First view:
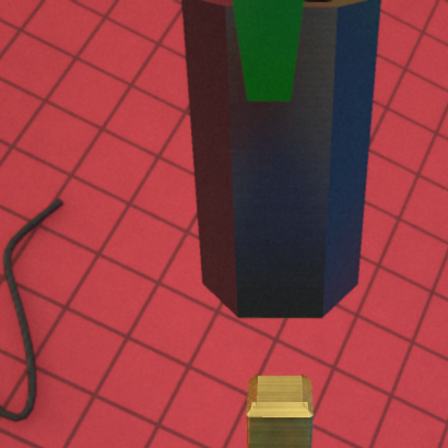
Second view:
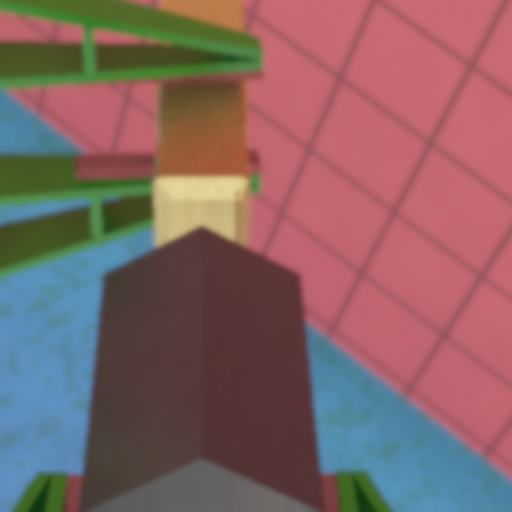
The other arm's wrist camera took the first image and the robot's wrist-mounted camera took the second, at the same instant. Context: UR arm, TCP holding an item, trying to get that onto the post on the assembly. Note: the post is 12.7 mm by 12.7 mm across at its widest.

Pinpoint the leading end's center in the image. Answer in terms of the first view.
[280, 285]
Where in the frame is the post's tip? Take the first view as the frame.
[279, 388]
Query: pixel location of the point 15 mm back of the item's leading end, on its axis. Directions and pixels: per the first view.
[280, 201]
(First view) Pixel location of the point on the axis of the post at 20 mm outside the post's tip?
[280, 296]
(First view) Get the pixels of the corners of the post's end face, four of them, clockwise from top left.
[253, 373], [306, 373], [307, 405], [251, 405]
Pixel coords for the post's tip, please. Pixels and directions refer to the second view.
[202, 227]
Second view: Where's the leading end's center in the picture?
[202, 319]
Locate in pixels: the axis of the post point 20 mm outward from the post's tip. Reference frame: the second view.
[202, 309]
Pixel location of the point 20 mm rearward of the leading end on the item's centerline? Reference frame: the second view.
[202, 421]
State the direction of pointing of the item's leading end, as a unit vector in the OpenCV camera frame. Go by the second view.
[-0.02, -0.53, 0.85]
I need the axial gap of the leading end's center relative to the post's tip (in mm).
22.2 mm
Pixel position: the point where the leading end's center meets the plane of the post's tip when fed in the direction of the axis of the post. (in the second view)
[202, 227]
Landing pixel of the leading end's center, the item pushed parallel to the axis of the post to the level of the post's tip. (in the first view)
[279, 388]
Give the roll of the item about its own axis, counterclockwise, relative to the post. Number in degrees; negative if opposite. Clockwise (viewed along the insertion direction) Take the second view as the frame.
0
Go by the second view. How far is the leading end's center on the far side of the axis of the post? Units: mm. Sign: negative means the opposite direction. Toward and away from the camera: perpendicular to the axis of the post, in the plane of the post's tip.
0.0
